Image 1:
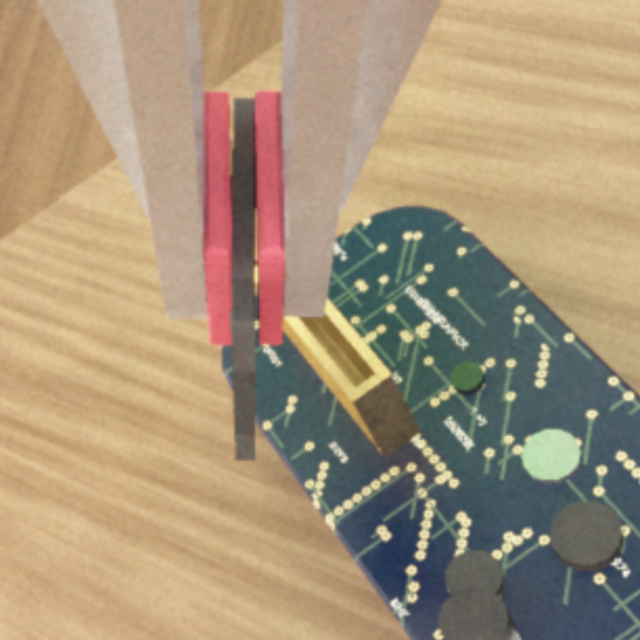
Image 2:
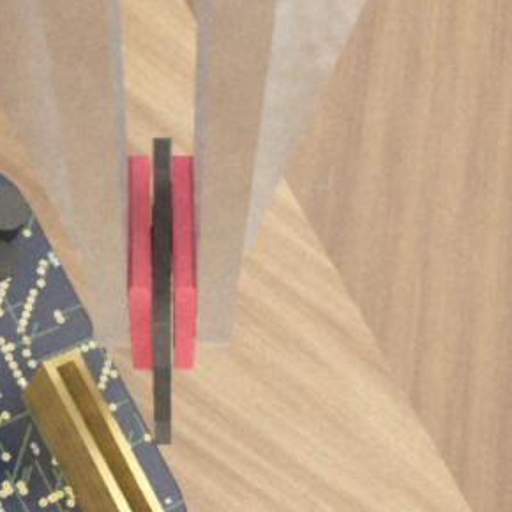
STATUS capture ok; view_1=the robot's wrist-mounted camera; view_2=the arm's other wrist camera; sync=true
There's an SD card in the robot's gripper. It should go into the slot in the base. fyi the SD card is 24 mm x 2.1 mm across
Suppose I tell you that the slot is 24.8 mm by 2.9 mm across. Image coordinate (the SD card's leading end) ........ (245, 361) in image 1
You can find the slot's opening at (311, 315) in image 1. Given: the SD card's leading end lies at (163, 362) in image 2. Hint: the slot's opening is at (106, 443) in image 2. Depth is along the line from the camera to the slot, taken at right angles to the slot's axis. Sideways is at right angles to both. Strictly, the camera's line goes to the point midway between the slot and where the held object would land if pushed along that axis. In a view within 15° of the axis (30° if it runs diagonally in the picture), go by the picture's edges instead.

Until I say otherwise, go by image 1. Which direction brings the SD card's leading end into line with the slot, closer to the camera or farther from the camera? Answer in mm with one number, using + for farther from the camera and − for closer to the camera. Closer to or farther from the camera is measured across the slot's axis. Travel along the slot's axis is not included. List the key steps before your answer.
Image 1: leading end at (245, 361), slot at (311, 315)
Image 2: leading end at (163, 362), slot at (106, 443)
Let g be the gap along the axis, d the offset away from image 1's camera, and s the offset to the right in image 1
s ≈ -9.3 mm
In image 1 it looks -0.9 mm out along the axis: 0.63 g + 0.78 d + 0.04 s = -0.9
In image 2 it looks -3.3 mm across the axis (down is positive): 0.95 d - 0.31 s = -3.3
Solving: g = 7.2 mm, d = -6.5 mm
Answer: 6.5
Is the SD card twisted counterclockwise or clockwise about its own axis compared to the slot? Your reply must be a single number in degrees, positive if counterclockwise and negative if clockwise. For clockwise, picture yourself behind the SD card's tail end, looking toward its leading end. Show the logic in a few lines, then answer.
Across its leading end, its midline runs from (236, 361) to (255, 361)
Matched to the slot, that would run from (237, 366) to (253, 357)
So it's rolled about 32° clockwise
Answer: -32
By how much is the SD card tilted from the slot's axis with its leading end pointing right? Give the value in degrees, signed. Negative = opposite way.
-15
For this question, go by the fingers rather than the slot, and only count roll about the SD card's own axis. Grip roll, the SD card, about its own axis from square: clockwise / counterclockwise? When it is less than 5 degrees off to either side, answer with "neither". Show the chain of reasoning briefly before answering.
Across its leading end, its midline runs from (236, 361) to (255, 361)
Square in the fingers, that would run from (236, 362) to (255, 361)
So it's rolled about 1° clockwise
Answer: neither
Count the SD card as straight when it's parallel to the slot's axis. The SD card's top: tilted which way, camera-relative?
Toward the camera.
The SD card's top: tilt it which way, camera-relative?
Away from the camera.
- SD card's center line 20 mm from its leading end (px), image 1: (244, 272)
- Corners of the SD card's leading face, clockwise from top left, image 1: (237, 269), (255, 269), (254, 461), (235, 461)
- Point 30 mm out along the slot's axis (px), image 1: (218, 152)
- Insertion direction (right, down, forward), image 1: [0.35, 0.51, 0.78]
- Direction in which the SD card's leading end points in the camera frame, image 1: [0.01, 0.43, 0.90]
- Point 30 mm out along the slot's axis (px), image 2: (185, 376)
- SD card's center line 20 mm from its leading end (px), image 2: (162, 284)
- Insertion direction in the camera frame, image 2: [-0.34, 0.29, 0.90]
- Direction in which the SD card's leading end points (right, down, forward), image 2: [0.01, 0.43, 0.90]
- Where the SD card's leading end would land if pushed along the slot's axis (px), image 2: (146, 378)
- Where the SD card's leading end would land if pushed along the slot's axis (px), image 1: (267, 393)
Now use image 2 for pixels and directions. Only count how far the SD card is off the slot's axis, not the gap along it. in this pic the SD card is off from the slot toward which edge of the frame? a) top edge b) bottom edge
a
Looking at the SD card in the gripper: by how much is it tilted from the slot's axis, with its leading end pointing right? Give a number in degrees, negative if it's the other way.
20
